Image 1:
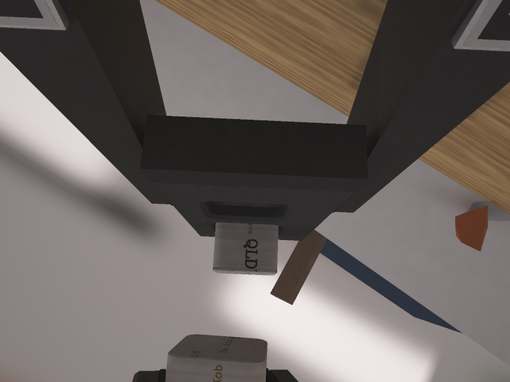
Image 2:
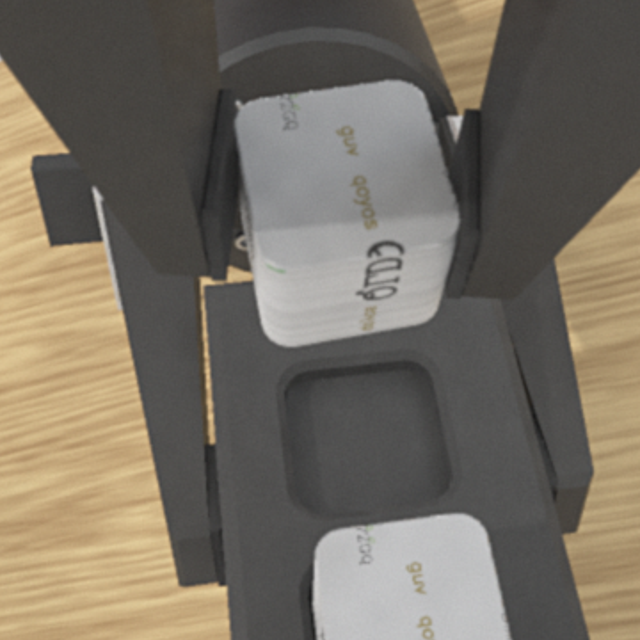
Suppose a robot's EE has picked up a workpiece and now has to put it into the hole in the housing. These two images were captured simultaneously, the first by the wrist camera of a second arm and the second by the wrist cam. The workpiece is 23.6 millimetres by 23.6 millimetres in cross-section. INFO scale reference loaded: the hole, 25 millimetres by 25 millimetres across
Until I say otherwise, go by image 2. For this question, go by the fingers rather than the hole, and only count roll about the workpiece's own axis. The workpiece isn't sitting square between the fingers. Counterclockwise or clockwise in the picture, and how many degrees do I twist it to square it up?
Clockwise, 15.5°

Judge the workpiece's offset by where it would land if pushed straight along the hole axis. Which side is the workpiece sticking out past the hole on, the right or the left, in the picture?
left

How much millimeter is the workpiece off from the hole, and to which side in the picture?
6.5 mm to the left

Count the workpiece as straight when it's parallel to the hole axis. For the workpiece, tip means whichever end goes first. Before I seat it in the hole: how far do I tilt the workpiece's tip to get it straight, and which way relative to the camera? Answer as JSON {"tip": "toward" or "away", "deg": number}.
{"tip": "toward", "deg": 5.8}

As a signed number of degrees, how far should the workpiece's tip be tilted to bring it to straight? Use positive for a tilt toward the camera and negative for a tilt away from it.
+5.8°

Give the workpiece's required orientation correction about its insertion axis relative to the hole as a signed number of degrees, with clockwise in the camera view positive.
4.0°

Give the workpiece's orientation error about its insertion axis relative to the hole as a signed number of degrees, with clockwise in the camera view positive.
-4.0°

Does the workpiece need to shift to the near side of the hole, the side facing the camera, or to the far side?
near

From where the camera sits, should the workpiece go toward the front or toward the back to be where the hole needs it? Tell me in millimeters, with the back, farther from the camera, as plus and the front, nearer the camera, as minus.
-7.7 mm
